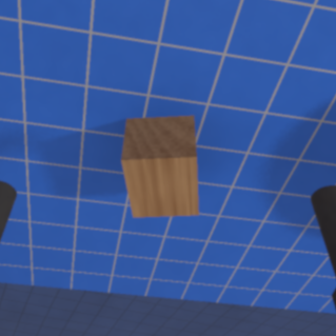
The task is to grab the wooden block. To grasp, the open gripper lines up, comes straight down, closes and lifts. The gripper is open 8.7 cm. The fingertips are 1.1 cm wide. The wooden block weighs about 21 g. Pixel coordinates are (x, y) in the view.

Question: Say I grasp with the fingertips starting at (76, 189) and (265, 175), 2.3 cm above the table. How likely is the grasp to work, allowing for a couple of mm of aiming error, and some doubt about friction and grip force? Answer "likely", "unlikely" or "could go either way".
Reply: likely
